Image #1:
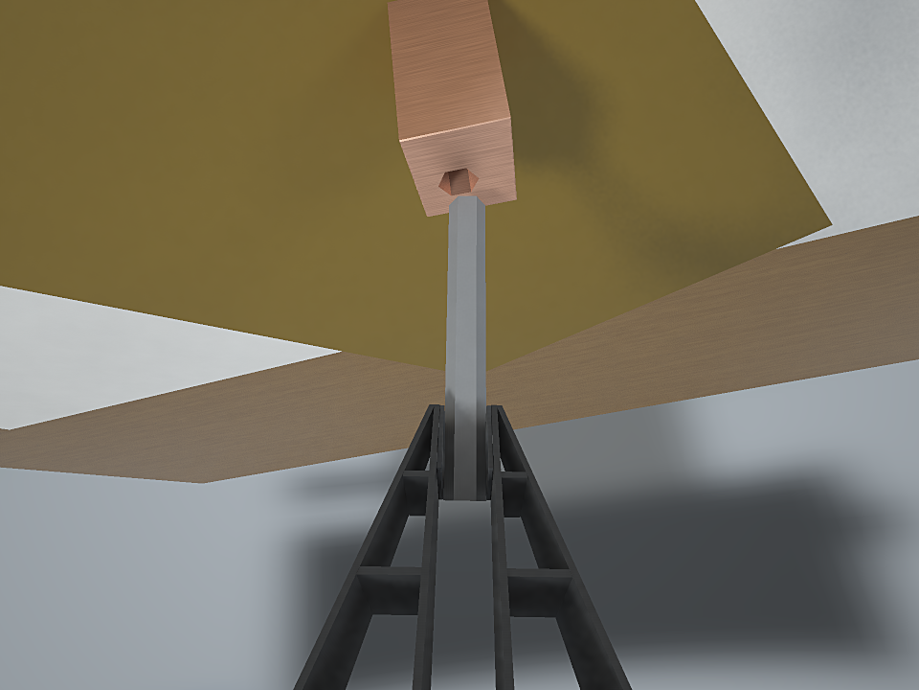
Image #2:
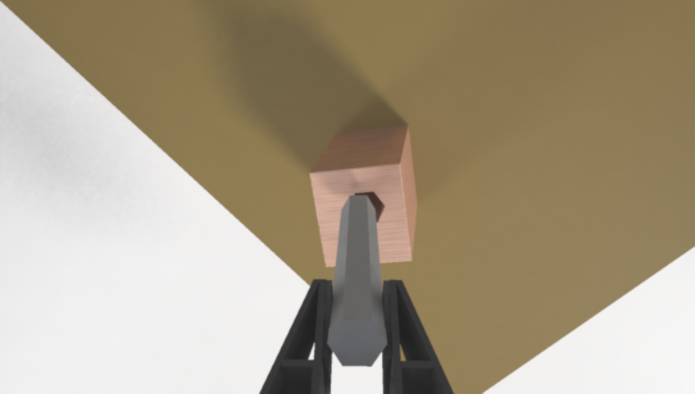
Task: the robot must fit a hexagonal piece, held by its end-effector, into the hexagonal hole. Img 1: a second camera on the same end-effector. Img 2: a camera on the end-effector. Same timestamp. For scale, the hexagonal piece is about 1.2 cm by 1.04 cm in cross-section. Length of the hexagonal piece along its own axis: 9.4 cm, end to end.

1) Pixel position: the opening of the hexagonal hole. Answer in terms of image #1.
(458, 182)
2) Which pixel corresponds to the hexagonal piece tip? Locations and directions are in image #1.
(467, 205)
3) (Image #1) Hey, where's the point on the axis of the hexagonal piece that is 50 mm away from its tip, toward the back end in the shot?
(466, 349)
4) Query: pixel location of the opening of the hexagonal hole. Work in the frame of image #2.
(366, 207)
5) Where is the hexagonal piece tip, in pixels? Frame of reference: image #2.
(358, 209)
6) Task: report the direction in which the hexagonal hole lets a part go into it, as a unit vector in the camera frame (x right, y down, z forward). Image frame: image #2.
[0.14, -0.35, 0.93]
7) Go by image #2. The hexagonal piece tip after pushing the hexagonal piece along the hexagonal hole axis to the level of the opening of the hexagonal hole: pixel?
(361, 201)
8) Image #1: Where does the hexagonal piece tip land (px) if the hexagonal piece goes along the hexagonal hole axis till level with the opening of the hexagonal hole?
(464, 186)
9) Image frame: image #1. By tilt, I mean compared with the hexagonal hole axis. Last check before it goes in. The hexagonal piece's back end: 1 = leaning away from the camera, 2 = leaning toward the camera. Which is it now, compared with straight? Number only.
1
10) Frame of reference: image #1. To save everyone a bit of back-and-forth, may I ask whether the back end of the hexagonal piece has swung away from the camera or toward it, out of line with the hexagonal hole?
Away
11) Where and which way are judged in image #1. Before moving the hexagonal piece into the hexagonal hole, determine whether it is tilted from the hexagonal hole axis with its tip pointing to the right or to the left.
right
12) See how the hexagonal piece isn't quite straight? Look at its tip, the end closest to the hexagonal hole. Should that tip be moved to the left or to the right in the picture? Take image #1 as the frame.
Left
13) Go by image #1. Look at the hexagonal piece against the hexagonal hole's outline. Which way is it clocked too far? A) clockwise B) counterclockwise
A
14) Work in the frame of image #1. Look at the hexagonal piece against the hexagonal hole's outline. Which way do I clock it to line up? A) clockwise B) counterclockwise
B
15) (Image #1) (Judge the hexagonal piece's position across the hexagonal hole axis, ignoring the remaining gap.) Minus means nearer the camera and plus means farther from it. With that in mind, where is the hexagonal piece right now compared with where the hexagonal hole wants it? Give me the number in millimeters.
+2.4 mm
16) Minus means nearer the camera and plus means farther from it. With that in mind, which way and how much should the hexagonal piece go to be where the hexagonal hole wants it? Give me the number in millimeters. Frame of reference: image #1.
-2.4 mm
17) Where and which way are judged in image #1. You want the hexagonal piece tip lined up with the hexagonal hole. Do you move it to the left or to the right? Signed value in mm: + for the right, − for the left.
-1.8
